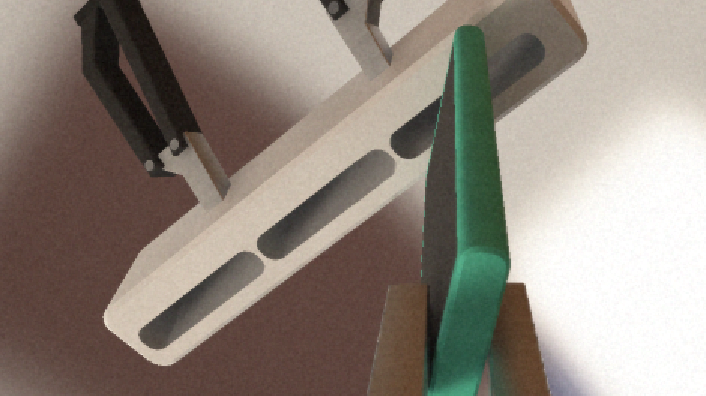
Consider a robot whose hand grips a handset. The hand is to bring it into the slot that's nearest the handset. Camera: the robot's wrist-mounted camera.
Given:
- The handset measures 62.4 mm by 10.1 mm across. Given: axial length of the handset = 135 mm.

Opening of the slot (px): (465,98)
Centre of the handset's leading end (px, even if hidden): (453,109)
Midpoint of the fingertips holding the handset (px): (457,304)
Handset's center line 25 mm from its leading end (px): (454,141)
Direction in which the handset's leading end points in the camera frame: [-0.01, -0.45, 0.89]
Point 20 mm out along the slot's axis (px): (466,122)
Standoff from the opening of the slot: 2.3 mm
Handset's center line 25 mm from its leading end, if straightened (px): (454,141)
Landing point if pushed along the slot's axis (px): (453,107)

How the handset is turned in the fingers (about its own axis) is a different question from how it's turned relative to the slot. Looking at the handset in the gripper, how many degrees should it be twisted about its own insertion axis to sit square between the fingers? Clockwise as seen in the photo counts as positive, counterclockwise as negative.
-12°

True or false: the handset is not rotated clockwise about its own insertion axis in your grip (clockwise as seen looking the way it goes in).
False

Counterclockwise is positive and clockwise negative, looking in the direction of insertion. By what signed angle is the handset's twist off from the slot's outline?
+39°

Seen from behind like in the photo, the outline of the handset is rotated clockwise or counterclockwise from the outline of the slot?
counterclockwise
